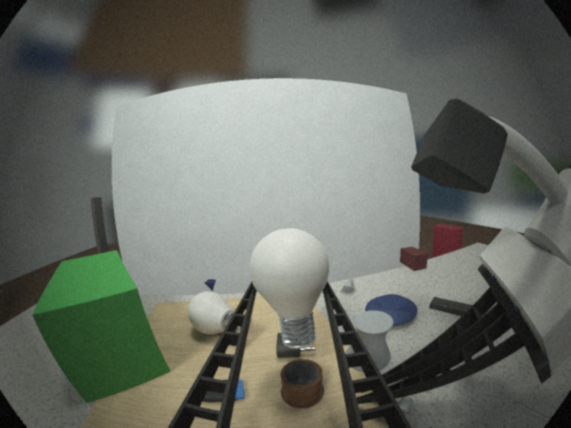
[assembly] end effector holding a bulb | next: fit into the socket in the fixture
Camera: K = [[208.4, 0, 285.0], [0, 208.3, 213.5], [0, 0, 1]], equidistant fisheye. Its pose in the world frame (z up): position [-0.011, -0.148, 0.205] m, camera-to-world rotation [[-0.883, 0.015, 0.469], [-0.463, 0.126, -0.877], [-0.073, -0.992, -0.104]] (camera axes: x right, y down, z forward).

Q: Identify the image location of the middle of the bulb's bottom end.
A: (299, 340)

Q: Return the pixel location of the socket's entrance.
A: (301, 372)

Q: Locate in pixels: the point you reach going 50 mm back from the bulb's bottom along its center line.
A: (291, 279)

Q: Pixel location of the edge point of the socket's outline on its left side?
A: (284, 373)

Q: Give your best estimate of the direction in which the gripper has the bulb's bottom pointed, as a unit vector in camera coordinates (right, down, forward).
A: [0.13, 0.99, -0.07]

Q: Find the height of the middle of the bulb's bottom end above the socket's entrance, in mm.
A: 27 mm

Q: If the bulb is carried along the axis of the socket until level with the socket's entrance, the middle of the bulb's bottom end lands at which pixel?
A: (300, 363)

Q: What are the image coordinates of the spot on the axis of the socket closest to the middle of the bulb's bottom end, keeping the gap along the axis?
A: (300, 349)

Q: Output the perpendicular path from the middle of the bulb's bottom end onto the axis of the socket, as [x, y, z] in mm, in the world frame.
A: [-4.9, 9.6, 0.0]

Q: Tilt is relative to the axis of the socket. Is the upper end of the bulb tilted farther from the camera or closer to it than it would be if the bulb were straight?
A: farther

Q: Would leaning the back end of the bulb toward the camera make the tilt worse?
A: No

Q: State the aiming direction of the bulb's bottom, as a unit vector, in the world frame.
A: [-0.13, 0.12, -0.98]

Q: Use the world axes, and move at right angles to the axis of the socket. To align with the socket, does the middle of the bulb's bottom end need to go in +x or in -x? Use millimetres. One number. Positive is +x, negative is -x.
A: -5

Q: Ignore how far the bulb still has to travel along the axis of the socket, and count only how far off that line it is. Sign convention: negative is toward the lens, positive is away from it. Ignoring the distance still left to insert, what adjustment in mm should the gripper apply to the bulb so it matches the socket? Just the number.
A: -11

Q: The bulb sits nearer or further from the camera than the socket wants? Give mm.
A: Further, 11 mm.

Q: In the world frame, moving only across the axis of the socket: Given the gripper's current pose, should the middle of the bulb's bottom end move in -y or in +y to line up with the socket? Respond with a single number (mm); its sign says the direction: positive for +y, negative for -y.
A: +10

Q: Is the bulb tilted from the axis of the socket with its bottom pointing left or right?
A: Right

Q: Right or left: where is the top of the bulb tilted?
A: left
